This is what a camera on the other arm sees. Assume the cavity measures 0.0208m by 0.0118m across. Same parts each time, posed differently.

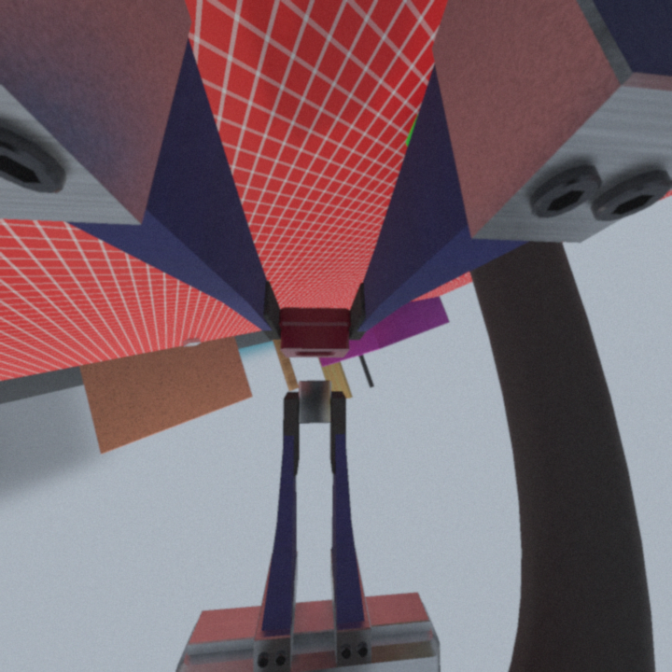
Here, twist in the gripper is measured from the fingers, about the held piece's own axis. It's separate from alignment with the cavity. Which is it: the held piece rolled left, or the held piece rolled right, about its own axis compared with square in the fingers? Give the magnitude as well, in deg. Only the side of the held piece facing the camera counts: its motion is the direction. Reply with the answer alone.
0.0°
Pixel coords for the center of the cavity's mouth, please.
(315, 353)
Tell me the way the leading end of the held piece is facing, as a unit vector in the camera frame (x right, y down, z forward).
[-0.01, -0.97, 0.25]

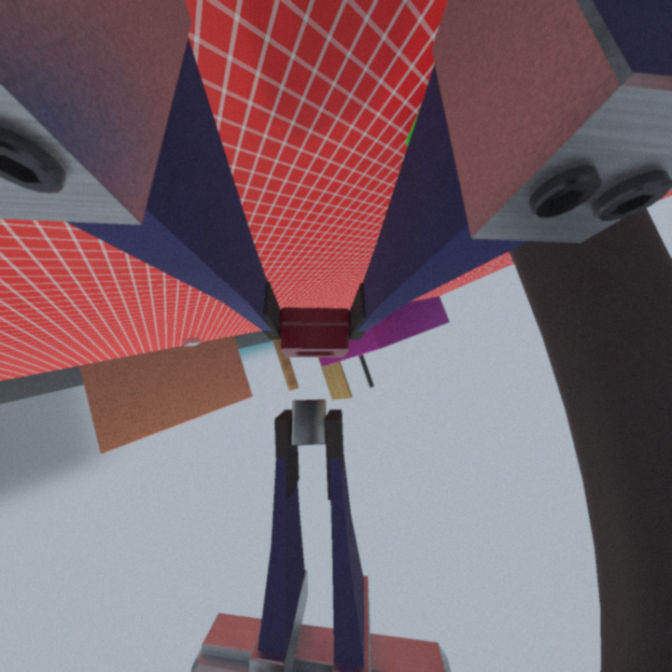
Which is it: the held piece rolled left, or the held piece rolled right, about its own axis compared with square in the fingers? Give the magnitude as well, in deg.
Right, 13.1°
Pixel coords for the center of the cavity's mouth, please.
(315, 353)
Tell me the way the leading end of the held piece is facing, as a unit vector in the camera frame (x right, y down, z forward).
[-0.02, -0.97, 0.25]

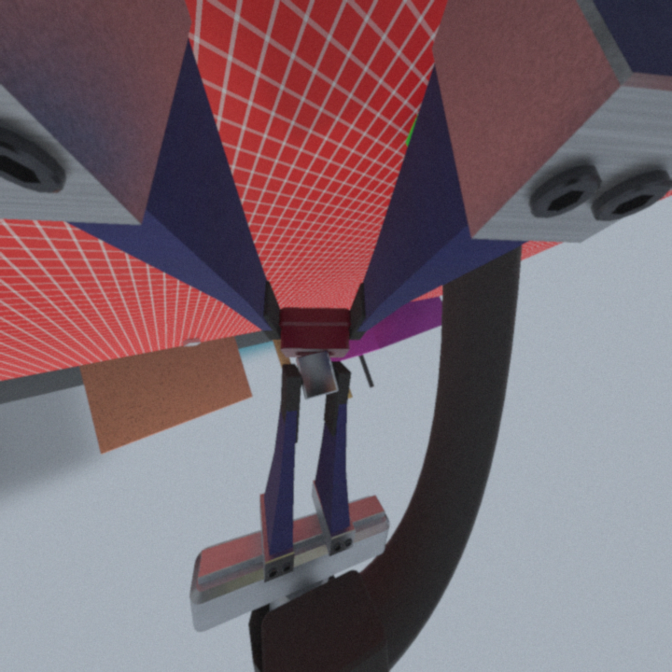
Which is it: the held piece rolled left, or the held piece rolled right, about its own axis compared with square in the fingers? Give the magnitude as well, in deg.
Left, 15.3°
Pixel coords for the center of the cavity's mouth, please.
(315, 353)
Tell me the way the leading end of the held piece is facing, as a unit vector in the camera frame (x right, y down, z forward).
[-0.26, -0.94, 0.23]

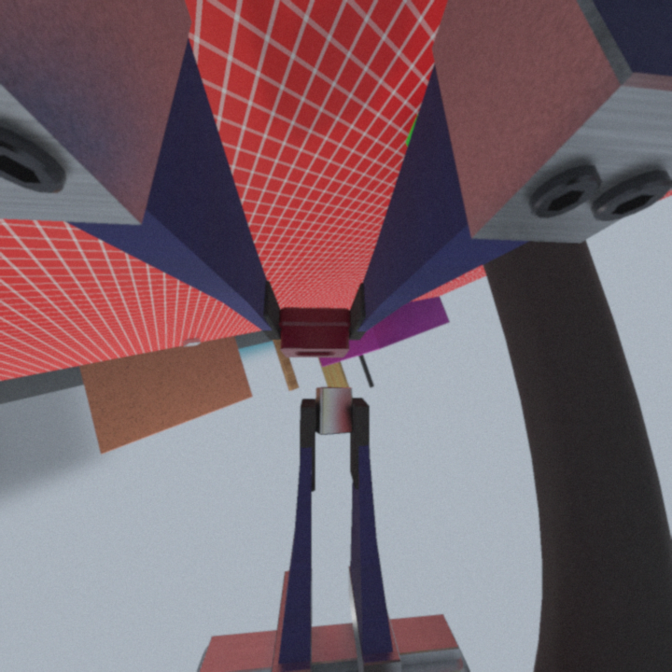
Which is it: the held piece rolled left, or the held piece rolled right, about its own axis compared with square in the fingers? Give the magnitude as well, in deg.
Right, 18.8°
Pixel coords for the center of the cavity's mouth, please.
(315, 353)
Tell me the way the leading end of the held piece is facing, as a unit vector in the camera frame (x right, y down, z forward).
[-0.01, -0.97, 0.25]

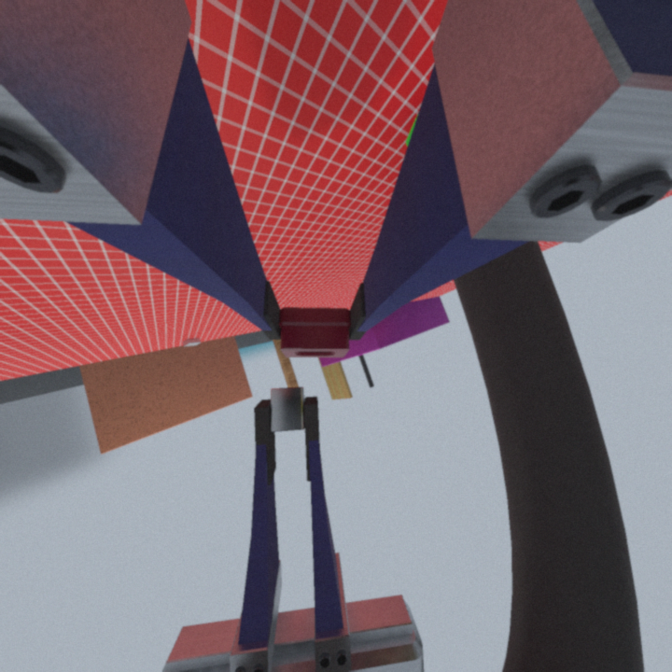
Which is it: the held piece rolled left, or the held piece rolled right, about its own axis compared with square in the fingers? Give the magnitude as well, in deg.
Left, 0.9°
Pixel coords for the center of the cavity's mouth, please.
(315, 353)
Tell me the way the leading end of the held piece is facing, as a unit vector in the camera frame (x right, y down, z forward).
[-0.06, -0.97, 0.25]

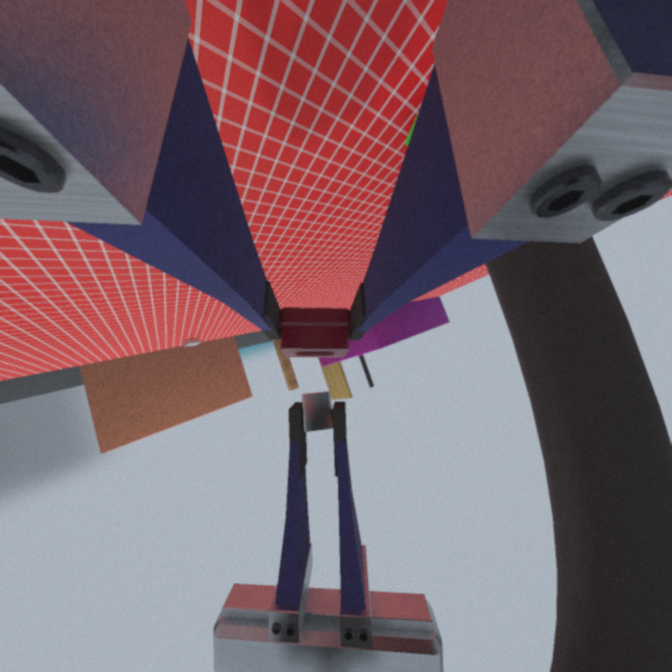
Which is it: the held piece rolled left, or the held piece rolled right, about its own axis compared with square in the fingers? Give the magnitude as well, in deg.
Right, 7.9°
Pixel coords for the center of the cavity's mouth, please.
(315, 353)
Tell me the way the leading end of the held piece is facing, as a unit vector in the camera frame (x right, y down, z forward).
[-0.11, -0.94, 0.32]

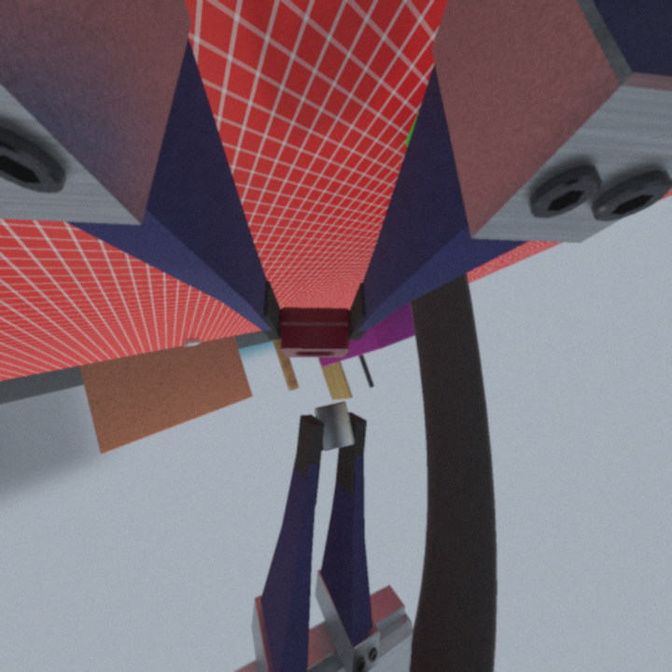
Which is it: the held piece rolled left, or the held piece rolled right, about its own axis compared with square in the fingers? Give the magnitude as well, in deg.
Left, 27.0°
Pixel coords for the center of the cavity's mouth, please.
(315, 353)
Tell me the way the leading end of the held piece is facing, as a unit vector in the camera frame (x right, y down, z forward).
[-0.21, -0.95, 0.23]

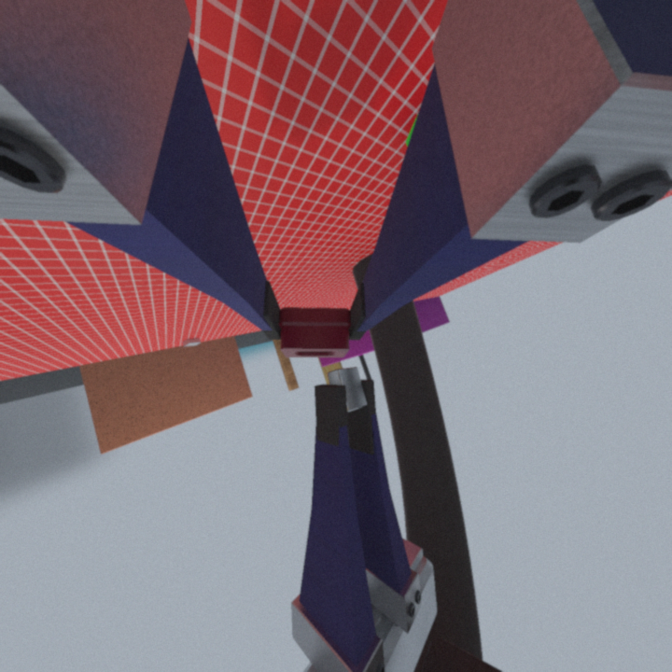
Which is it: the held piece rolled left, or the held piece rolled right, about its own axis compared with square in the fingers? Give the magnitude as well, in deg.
0.0°
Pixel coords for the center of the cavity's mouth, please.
(315, 353)
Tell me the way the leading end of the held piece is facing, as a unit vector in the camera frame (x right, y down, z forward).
[-0.22, -0.94, 0.24]
